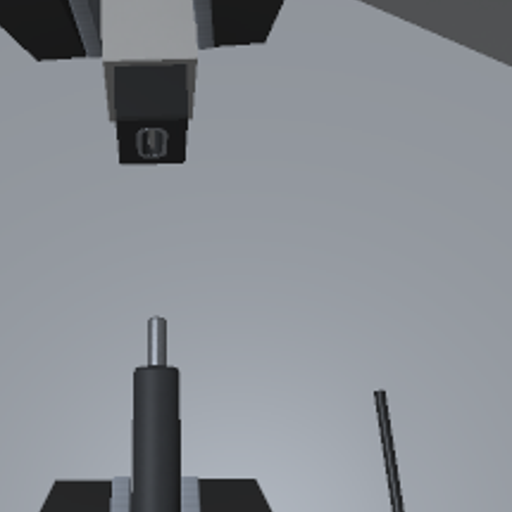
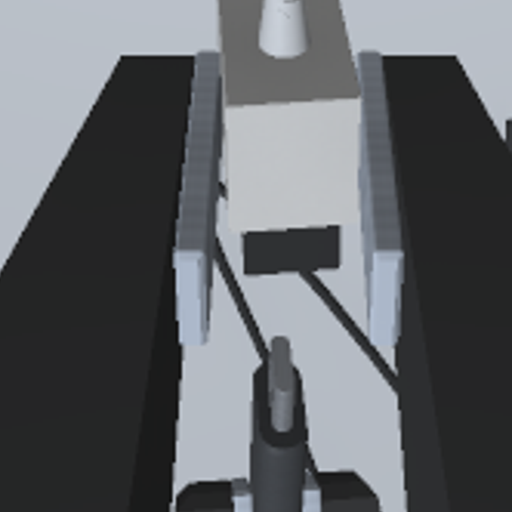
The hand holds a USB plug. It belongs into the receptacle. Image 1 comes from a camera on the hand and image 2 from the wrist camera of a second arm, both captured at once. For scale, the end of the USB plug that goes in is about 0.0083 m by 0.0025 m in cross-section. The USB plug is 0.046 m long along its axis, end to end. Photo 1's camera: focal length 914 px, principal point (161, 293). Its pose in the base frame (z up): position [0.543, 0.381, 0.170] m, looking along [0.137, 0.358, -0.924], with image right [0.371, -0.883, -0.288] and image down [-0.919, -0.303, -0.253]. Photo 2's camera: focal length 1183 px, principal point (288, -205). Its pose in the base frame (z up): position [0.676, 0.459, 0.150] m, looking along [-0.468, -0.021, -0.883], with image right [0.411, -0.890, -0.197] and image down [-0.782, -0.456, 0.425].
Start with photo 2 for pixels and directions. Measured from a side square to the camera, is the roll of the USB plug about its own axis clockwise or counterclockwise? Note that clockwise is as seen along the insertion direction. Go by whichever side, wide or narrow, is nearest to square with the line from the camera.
clockwise
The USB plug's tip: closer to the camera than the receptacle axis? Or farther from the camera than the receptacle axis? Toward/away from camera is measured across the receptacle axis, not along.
farther
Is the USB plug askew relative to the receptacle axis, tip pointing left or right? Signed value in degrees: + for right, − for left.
+2
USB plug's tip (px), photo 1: (157, 323)
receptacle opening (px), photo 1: (152, 143)
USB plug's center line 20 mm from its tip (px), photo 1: (156, 471)
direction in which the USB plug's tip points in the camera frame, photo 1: [0.00, -0.96, 0.27]
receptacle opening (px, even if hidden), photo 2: (285, 217)
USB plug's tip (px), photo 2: (282, 363)
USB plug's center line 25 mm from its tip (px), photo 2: (275, 495)
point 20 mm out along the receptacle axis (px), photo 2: (285, 344)
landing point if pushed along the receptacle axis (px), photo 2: (281, 202)
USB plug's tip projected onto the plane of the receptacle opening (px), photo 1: (151, 149)
